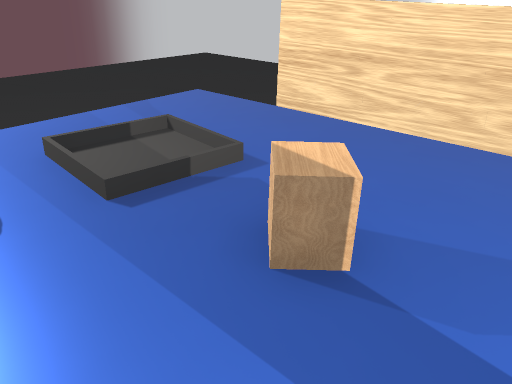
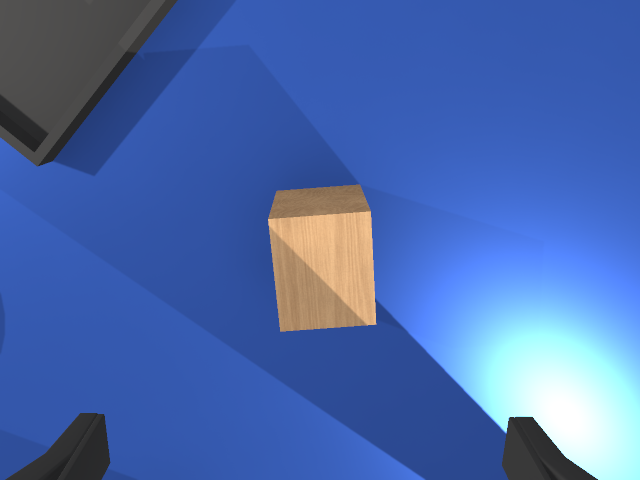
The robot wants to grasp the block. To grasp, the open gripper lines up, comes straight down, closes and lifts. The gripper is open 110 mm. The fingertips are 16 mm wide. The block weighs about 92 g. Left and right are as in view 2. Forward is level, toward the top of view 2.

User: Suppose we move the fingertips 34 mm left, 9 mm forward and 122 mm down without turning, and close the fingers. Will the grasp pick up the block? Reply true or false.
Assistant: false
